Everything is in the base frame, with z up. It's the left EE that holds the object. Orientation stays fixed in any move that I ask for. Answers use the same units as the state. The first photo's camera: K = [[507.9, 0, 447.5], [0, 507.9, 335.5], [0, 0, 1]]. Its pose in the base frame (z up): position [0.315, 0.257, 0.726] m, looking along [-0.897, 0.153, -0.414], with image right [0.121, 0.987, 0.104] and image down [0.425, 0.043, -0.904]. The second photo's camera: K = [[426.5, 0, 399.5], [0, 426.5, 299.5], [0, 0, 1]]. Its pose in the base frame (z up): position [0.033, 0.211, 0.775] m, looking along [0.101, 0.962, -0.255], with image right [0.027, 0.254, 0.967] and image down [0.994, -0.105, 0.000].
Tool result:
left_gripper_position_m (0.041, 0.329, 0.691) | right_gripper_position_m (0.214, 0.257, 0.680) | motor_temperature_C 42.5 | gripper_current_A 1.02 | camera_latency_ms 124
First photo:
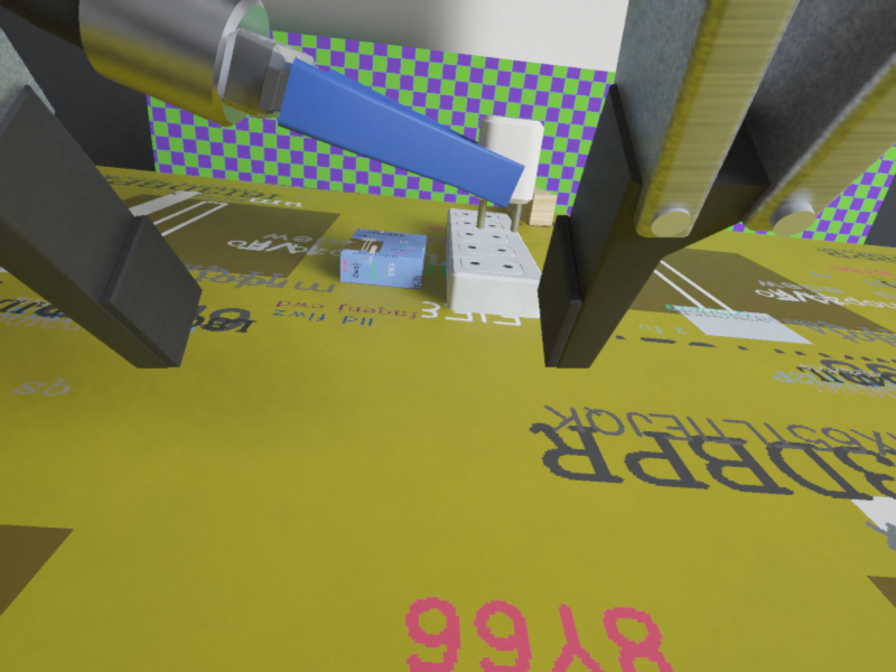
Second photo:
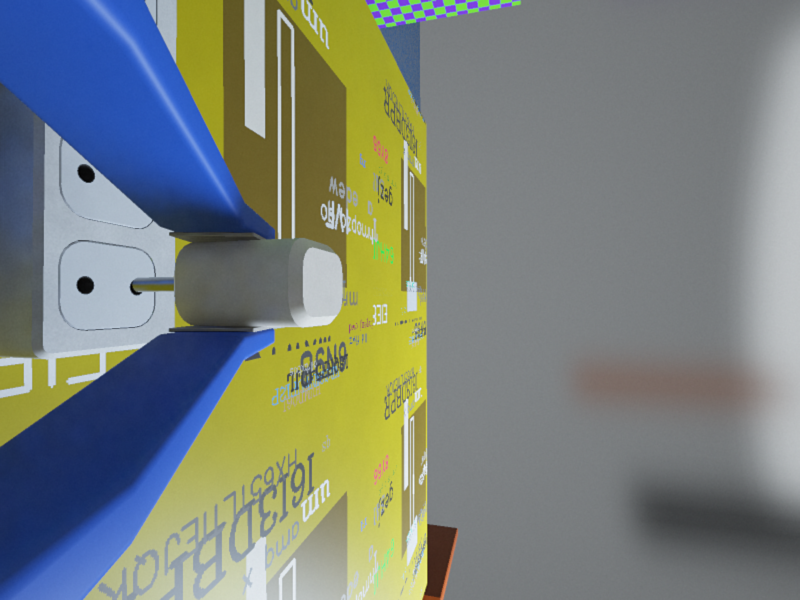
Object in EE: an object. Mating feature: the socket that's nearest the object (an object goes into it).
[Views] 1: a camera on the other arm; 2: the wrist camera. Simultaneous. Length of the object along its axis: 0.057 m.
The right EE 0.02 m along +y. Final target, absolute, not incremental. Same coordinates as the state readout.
(0.214, 0.277, 0.680)
